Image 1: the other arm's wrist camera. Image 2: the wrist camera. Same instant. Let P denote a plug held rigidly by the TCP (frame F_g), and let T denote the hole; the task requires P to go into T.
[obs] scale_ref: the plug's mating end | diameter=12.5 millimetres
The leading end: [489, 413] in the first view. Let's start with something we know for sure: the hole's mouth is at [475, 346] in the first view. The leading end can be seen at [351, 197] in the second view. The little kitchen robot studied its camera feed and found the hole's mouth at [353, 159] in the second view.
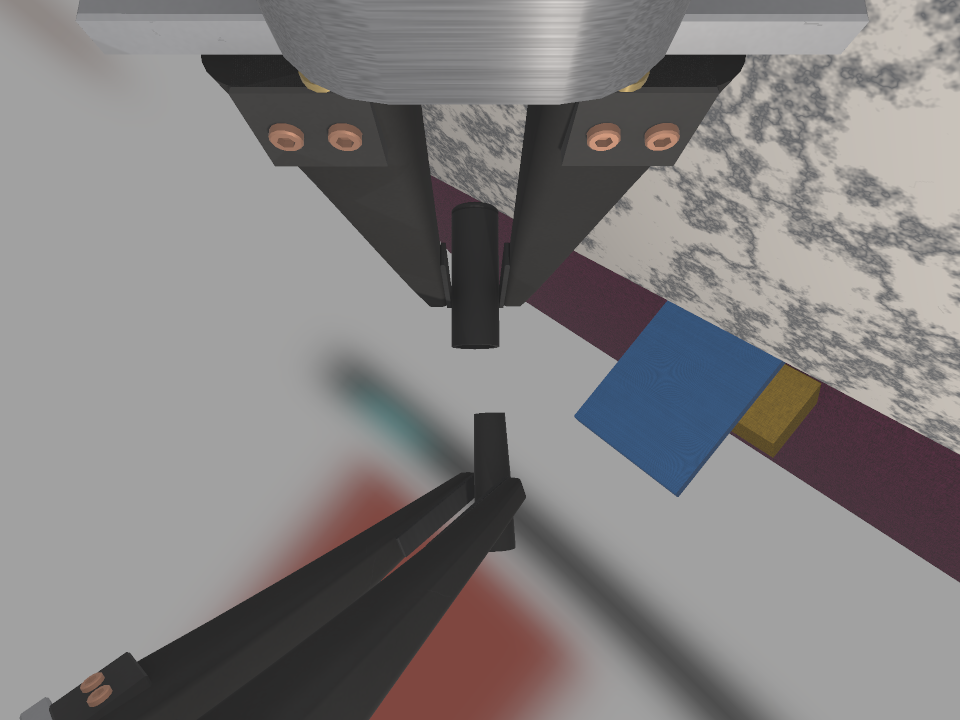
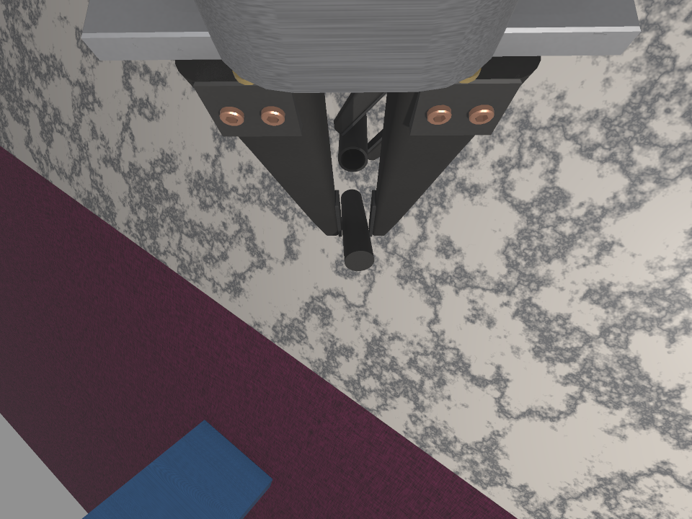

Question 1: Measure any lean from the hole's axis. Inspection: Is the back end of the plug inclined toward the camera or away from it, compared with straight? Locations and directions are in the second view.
The back end is inclined 2° toward the camera.
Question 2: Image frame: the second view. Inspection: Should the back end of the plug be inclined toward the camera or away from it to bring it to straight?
The back end should be inclined 2° away from the camera.
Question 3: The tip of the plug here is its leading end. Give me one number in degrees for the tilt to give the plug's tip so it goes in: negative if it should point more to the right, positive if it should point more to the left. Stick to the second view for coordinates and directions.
-5°
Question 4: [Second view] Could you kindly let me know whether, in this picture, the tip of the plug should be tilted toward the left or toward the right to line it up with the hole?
The tip should be tilted toward the right.
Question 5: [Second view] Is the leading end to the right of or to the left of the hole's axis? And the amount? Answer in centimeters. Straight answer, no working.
0.1 cm left
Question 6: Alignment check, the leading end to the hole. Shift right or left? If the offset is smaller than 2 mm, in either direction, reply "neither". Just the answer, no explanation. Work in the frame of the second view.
neither
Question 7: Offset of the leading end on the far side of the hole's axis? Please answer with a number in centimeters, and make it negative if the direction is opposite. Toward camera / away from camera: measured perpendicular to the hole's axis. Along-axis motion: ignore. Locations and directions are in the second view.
0.7
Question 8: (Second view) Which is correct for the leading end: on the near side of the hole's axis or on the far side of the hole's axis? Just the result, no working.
Far side
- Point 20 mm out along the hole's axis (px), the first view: [475, 405]
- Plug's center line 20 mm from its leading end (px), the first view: [492, 472]
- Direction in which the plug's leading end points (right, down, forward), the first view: [-0.04, -0.98, 0.18]
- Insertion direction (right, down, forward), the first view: [0.00, -1.00, 0.09]
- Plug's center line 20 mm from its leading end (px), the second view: [354, 223]
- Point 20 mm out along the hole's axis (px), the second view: [352, 182]
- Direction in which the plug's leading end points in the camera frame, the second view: [-0.07, -0.73, 0.68]
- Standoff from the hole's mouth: 2.3 cm
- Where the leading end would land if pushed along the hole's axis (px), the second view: [351, 170]
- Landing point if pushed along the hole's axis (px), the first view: [489, 348]
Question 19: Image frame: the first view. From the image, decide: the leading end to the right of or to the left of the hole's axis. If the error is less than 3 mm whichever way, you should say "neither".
Right
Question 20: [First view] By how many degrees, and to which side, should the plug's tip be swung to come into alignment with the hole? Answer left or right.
2 degrees, right
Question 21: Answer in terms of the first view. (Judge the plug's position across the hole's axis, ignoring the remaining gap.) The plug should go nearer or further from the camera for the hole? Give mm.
Nearer, 6 mm.
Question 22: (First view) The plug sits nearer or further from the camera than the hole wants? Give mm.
Further, 6 mm.
